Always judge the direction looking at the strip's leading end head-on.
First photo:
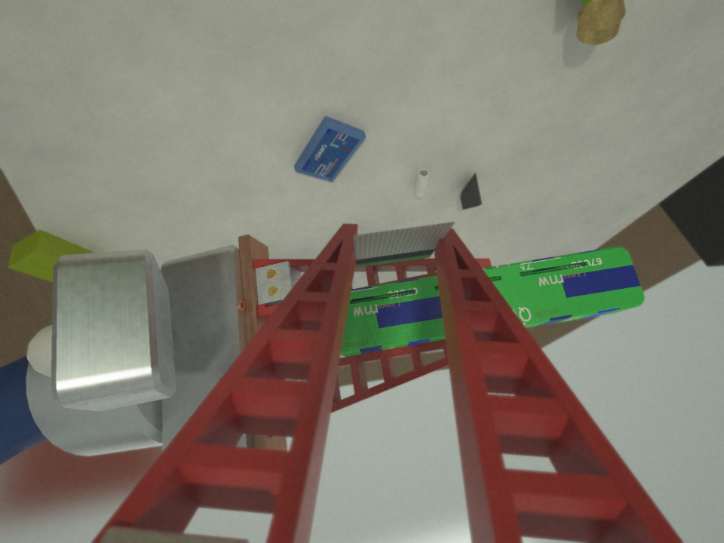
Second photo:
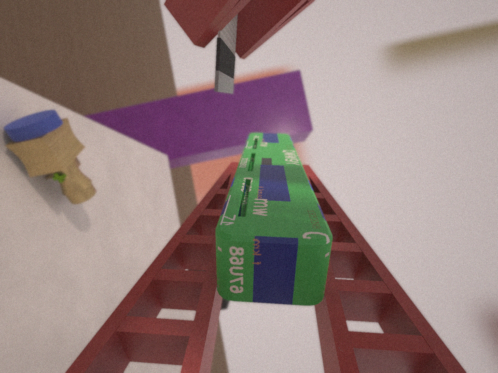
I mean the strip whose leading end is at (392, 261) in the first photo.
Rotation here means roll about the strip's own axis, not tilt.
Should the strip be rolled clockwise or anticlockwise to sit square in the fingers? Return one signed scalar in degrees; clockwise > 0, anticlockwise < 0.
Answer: -11.9
